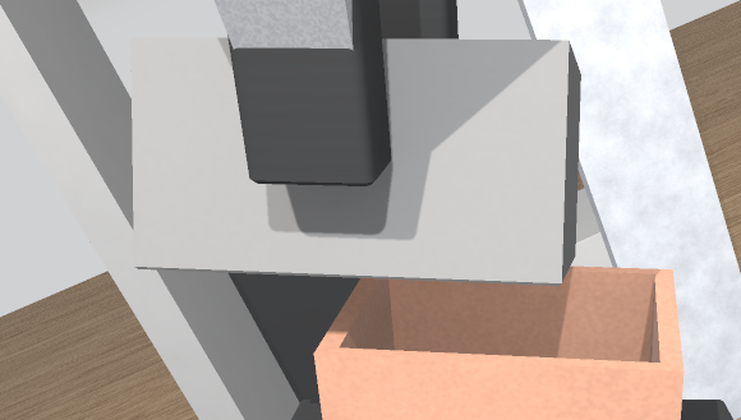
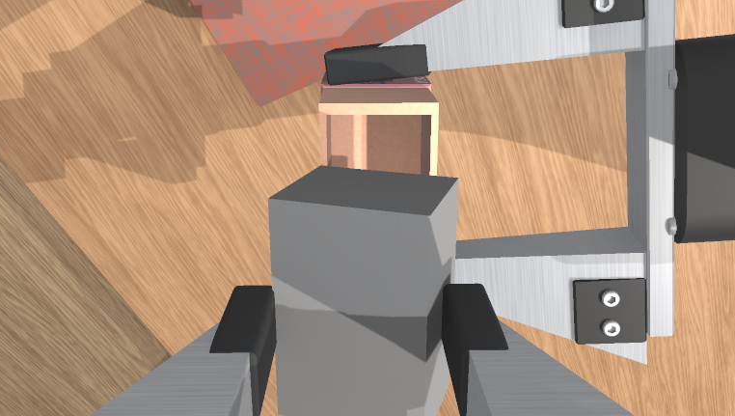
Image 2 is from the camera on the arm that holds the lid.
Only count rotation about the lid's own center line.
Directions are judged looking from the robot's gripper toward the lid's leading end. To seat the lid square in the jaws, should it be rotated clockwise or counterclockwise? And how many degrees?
0.0 deg
